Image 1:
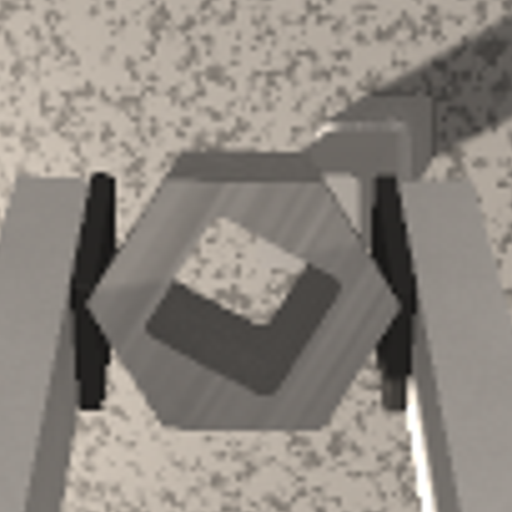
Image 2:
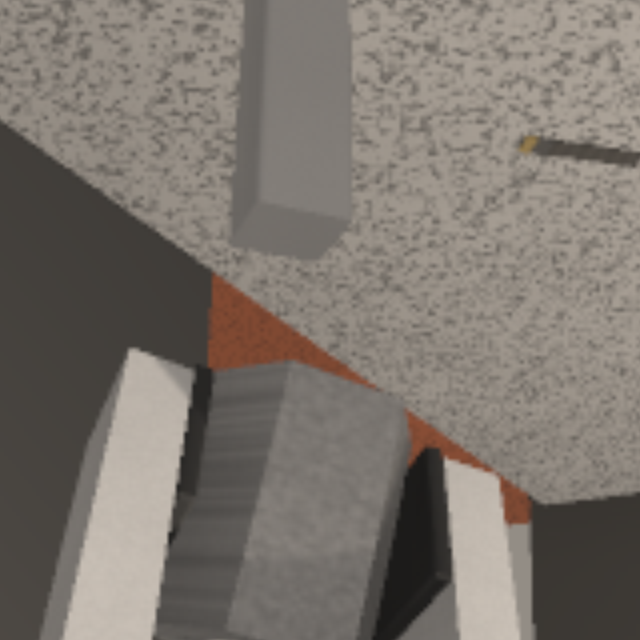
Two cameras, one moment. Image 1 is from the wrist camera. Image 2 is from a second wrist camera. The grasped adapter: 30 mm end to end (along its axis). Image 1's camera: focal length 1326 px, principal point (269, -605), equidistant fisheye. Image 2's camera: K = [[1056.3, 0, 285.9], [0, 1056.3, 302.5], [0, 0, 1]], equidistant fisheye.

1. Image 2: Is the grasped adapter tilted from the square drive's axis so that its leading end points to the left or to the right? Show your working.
Leading end at (310, 408)
20 mm back along its center line: (273, 567)
If it were straight, that would be at (307, 573)
The difference has a component of 33.7 px to the left
At about 8.79 px/mm, that's 33.7 / 8.79 = 3.8 mm
Its tail end leans asin(3.8 / 20) = 11° that way, so its leading end points to the right
=> Right
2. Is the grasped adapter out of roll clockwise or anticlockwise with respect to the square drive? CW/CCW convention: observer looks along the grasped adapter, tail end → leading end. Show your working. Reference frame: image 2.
Across its leading end, its midline runs from (233, 416) to (398, 399)
Matched to the square drive, that would run from (275, 436) to (353, 376)
So it's rolled about 30° clockwise
=> Clockwise
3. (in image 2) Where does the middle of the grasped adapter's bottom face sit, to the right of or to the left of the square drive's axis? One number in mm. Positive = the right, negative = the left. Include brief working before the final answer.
Leading end at (310, 408), square drive at (288, 233)
Gap along the axis ≈ 23.0 mm
Pushed straight on, it lands at (314, 239)
Its miss has a component of 25.4 px to the right
Scale that way ≈ 7.8 px/mm
Offset = 25.4 / 7.8 = 3.3 mm
=> 3.3
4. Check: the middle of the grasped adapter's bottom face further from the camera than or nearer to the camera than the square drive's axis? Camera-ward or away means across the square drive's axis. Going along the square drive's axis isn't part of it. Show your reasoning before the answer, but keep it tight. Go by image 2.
Image 2: leading end at (310, 408), square drive at (288, 233)
Image 1: leading end at (243, 253), square drive at (308, 223)
Let g be the gap along the axis, d the offset away from image 2's camera, and s the offset to the right in image 2
s ≈ 3.3 mm
In image 2 it looks 20.9 mm out along the axis: 0.88 g + 0.47 d - 0.01 s = 20.9
In image 1 it looks -2.8 mm across the axis (right is positive): -0.88 d - 0.47 s = -2.8
Solving: g = 23.0 mm, d = 1.4 mm
=> Further
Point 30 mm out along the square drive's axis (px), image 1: (263, 268)
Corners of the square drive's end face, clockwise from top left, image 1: (258, 174), (358, 176), (358, 271), (258, 268)
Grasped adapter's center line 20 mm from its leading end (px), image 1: (243, 287)
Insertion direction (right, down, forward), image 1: [0.18, 0.43, 0.89]
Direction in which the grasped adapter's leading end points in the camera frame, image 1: [-0.02, 0.45, 0.89]
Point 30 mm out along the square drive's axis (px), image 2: (281, 461)
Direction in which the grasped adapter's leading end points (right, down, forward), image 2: [0.22, -0.87, 0.45]
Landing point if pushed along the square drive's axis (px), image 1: (280, 221)
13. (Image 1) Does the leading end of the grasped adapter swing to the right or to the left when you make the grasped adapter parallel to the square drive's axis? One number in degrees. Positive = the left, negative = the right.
-11
